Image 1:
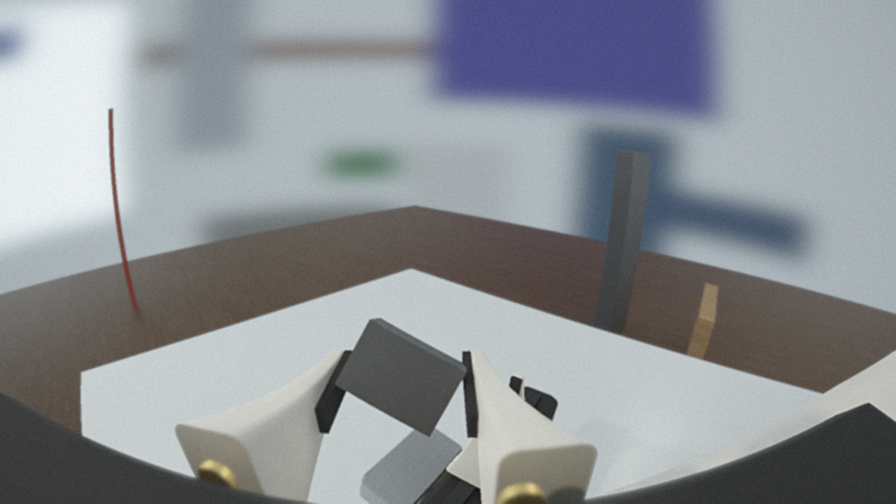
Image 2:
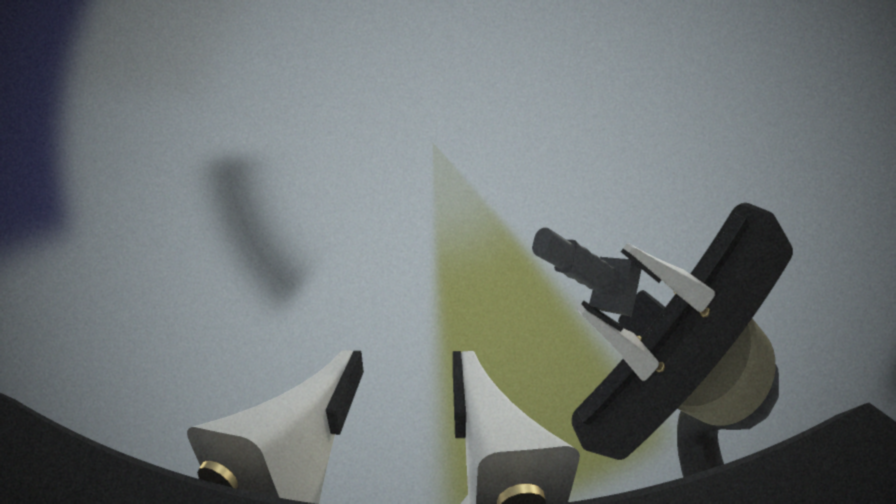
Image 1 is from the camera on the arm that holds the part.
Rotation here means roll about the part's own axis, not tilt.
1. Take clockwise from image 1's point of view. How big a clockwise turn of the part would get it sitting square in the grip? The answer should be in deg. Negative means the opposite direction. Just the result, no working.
-29
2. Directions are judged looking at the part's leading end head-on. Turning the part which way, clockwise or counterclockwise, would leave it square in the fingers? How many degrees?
29° clockwise
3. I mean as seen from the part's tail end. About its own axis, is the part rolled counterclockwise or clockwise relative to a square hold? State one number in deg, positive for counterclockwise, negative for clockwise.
-29
